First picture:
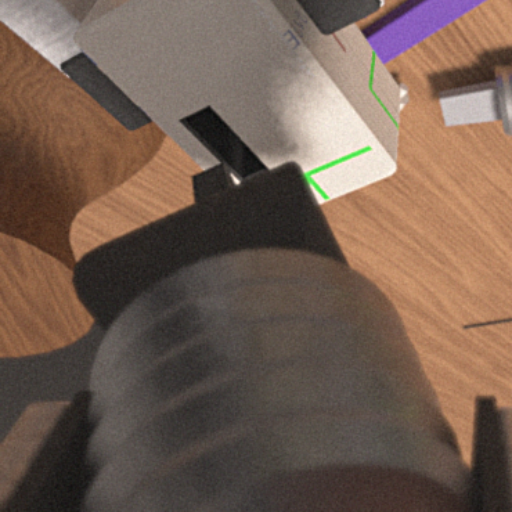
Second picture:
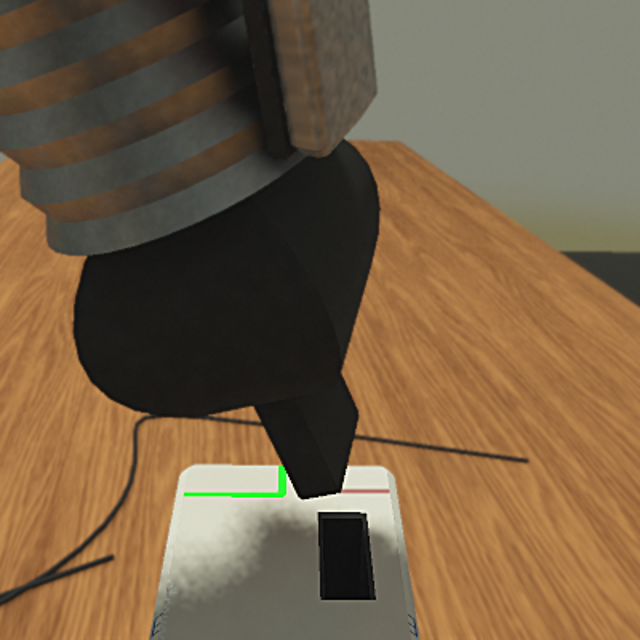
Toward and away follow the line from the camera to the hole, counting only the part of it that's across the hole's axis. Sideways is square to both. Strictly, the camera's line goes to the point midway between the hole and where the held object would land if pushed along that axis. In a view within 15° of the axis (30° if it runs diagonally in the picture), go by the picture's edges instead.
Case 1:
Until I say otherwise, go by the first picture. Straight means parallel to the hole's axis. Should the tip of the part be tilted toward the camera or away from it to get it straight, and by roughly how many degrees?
Toward the camera, 19°
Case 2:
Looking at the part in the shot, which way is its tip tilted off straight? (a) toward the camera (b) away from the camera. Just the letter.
b
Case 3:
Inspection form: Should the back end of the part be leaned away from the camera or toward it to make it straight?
The back end should be leaned 19° away from the camera.
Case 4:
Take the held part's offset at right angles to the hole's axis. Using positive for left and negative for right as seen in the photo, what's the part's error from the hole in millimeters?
-3.1 mm
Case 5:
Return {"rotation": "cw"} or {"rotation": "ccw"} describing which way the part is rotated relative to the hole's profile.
{"rotation": "cw"}
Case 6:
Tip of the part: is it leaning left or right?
Left.
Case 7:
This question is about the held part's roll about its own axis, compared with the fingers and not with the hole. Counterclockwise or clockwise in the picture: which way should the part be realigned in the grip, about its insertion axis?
clockwise
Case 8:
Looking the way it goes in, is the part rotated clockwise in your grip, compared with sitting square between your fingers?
No
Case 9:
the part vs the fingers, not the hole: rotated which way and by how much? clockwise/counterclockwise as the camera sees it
counterclockwise, 19°
